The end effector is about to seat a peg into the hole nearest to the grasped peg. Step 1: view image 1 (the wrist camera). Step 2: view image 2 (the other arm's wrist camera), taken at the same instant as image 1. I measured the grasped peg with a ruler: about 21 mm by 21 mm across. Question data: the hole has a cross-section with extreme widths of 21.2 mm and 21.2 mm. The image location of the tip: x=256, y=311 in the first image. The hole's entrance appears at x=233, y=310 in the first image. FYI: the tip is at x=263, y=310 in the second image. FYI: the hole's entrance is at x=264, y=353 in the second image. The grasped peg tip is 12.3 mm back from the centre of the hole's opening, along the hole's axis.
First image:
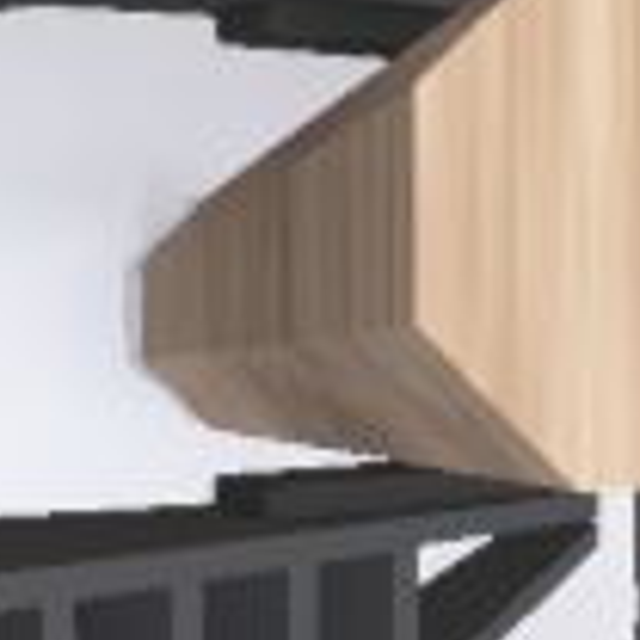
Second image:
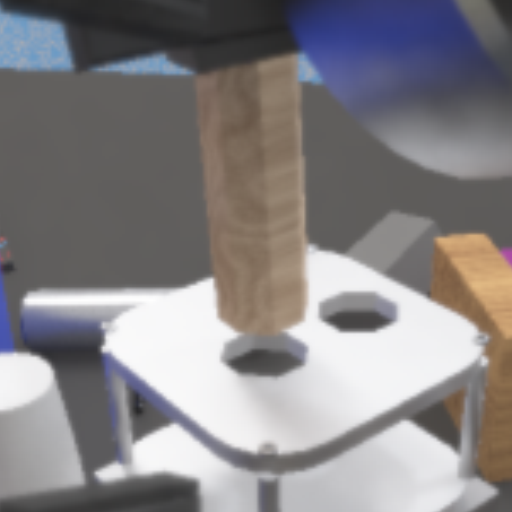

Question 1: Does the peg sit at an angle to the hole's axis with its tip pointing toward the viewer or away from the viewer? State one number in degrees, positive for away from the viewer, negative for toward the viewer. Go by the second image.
3
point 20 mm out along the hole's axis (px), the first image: x=272, y=312
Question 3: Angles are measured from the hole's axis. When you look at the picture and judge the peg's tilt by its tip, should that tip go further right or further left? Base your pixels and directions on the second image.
The tip should go further left.
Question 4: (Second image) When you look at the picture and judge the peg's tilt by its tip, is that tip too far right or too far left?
The tip is too far right.
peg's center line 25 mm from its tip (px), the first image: x=307, y=299
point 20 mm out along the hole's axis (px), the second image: x=262, y=282
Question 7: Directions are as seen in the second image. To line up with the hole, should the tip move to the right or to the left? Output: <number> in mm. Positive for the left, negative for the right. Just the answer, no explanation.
0
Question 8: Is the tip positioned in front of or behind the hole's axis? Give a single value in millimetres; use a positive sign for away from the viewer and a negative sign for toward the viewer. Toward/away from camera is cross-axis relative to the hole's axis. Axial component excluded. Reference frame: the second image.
0
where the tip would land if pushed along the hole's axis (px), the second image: x=264, y=353
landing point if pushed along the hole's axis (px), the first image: x=233, y=310
